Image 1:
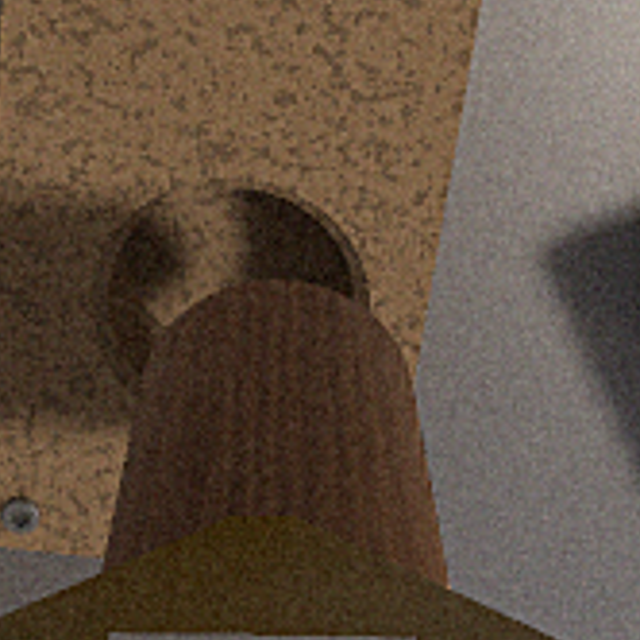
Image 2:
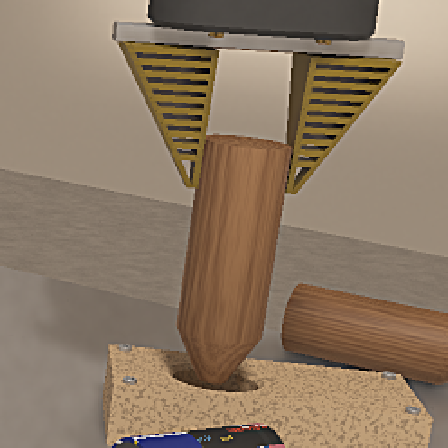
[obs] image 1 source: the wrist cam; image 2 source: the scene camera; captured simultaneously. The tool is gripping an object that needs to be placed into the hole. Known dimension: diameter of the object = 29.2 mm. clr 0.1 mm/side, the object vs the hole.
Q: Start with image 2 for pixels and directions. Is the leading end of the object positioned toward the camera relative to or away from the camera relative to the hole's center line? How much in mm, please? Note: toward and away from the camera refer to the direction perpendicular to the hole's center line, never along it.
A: Toward, 6.0 mm

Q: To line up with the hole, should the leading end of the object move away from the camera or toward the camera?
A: Away

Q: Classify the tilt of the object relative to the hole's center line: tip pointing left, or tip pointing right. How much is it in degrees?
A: 0°

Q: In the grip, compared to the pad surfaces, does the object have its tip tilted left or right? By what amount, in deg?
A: Left, 2°

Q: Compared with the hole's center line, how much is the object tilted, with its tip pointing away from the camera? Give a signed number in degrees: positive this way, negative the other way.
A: 0
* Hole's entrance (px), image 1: (230, 310)
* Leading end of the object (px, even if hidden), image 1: (277, 334)
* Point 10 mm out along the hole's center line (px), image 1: (227, 349)
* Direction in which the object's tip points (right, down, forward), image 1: [0.02, -0.36, 0.93]
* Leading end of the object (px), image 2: (211, 379)
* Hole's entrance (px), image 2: (216, 377)
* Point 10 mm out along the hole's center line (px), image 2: (220, 349)
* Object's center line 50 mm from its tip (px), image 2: (233, 237)
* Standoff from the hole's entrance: 0.6 mm
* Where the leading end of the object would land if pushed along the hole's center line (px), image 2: (211, 381)
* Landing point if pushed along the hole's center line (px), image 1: (277, 332)
